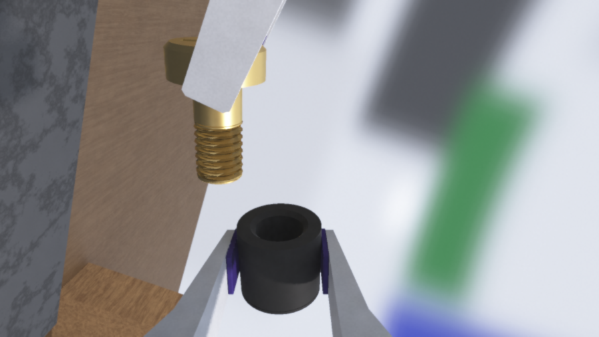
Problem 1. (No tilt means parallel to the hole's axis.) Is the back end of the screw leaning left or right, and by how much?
Right, 3.3°

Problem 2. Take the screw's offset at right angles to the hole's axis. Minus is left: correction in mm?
23.6 mm

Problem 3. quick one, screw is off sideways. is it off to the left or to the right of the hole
to the left

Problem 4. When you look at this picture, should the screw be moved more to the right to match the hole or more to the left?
right

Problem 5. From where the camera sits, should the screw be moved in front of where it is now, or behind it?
in front

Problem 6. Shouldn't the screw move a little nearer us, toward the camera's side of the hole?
Yes

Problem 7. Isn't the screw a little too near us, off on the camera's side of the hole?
No
